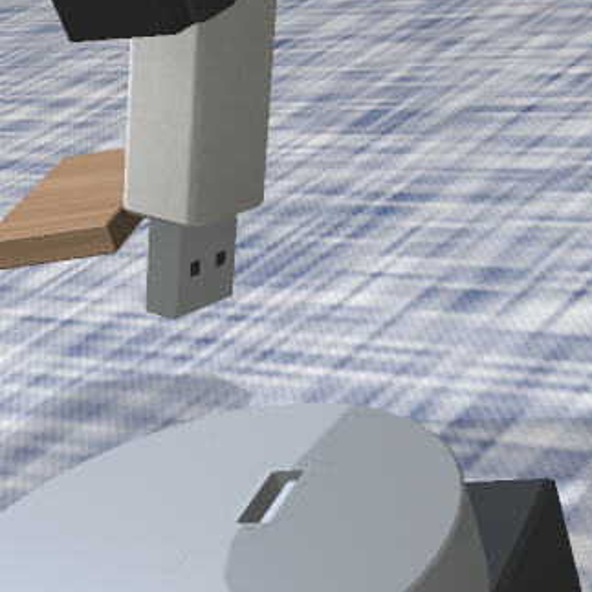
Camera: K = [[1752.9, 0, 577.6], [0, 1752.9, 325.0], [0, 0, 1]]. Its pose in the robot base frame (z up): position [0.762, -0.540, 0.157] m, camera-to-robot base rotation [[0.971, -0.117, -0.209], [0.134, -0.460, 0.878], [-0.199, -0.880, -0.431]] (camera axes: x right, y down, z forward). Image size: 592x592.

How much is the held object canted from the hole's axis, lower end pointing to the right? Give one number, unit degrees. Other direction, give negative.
-20

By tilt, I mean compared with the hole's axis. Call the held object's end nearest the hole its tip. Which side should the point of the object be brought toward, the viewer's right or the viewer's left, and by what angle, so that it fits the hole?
The viewer's right, 20°

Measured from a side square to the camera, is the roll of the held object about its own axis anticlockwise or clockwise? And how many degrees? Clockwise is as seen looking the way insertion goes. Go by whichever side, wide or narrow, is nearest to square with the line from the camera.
34° clockwise

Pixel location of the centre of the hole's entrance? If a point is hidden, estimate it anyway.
(270, 496)

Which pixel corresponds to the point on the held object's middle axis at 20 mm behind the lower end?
(198, 143)

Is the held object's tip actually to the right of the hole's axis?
No

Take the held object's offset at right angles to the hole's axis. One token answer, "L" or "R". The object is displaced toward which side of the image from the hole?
L

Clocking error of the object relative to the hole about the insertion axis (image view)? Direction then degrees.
CW 9 deg

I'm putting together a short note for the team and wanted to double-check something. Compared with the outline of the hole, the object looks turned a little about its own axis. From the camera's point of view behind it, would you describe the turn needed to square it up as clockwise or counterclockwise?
Counterclockwise

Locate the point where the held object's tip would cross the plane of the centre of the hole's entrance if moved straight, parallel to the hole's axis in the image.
(260, 515)

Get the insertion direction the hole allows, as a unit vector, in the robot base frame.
[0.00, 0.00, -1.00]

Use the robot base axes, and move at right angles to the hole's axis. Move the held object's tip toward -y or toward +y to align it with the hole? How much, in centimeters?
0.44 cm +y

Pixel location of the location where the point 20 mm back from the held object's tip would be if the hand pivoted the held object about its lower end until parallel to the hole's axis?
(139, 151)

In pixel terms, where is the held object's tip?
(189, 303)

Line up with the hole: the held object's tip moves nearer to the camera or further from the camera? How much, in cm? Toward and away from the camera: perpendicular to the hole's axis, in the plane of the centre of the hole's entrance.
0.39 cm further

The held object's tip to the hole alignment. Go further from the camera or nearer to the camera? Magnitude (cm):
0.39 cm further

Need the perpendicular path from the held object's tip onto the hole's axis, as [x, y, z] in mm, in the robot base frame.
[0.1, 4.4, 0.0]

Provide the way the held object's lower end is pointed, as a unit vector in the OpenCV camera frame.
[-0.12, 0.94, 0.32]

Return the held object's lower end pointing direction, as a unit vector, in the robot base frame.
[-0.30, -0.17, -0.94]

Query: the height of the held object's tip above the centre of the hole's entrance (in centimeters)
3.07
